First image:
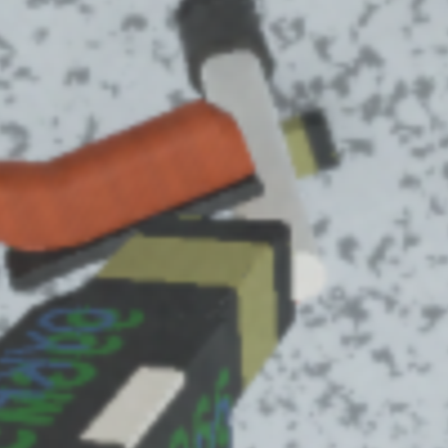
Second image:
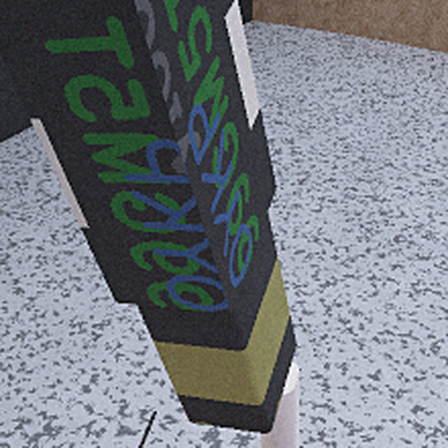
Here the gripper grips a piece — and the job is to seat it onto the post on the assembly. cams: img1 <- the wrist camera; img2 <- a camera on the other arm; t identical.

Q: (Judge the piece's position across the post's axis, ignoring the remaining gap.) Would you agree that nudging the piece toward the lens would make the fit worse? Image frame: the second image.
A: Yes

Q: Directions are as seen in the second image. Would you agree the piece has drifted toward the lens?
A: Yes

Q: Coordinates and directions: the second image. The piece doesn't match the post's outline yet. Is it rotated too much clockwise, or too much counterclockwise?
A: It's rotated too much clockwise.

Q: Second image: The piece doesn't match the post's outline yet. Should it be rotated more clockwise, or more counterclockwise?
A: It should be rotated more counterclockwise.

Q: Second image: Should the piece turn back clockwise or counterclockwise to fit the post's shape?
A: counterclockwise

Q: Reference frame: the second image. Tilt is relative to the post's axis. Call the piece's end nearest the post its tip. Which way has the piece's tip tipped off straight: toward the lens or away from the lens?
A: Away from the lens, by 20°.

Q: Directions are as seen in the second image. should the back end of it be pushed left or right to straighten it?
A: right

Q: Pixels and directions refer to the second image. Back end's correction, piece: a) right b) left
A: a

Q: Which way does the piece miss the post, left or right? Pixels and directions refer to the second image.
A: left

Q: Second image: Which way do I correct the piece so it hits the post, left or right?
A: right
